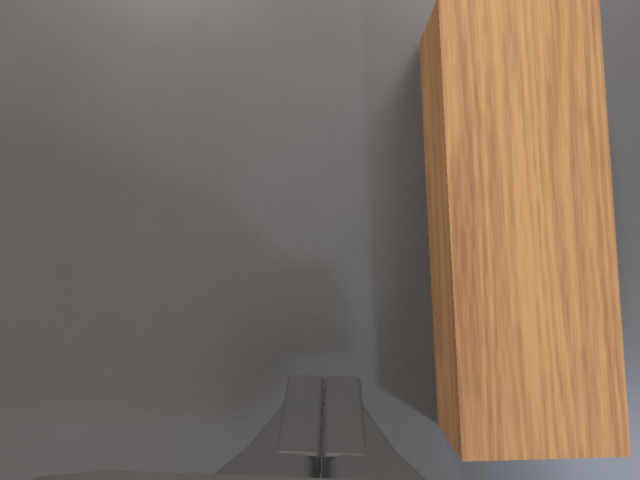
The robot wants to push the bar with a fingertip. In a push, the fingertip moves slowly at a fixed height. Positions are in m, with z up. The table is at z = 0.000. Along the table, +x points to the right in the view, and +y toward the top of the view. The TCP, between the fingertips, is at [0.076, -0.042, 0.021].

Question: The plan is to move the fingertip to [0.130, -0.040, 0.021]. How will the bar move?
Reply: It slides, and turns counterclockwise by about 20° (seen from above).

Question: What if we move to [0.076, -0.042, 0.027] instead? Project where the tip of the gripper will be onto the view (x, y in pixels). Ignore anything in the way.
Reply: [323, 397]

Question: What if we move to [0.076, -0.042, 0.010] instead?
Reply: [324, 379]
